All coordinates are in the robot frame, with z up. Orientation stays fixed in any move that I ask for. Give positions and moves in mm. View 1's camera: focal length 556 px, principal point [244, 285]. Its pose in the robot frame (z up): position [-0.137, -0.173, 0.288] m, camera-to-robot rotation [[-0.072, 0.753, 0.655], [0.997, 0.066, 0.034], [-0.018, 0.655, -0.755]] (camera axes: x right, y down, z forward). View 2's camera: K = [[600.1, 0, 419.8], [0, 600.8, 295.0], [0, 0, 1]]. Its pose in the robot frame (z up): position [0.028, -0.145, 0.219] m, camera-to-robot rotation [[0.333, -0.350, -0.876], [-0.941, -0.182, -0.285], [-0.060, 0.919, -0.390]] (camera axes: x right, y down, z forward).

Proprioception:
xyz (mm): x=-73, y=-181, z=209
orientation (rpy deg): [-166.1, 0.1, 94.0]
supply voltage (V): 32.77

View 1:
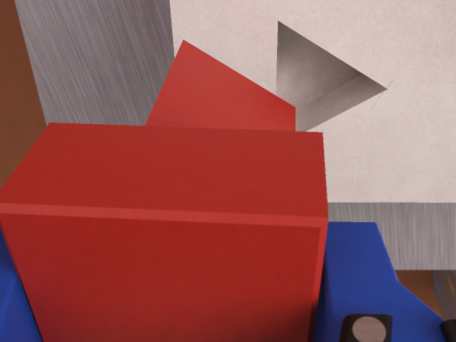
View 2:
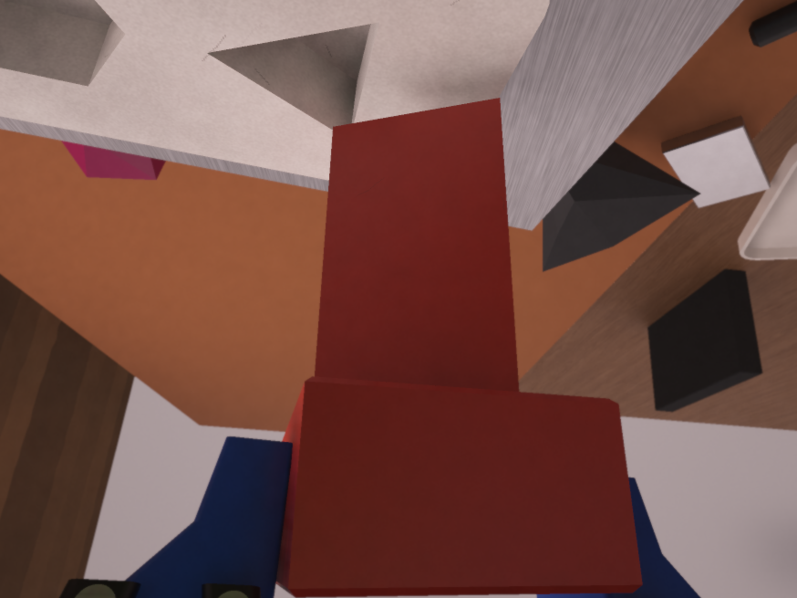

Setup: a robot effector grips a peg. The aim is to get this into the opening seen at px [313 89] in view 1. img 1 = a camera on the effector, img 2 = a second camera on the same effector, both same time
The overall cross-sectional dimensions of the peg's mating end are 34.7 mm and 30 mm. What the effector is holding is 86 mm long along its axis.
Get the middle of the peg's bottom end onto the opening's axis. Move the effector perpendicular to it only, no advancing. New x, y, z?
x=-75, y=-155, z=209
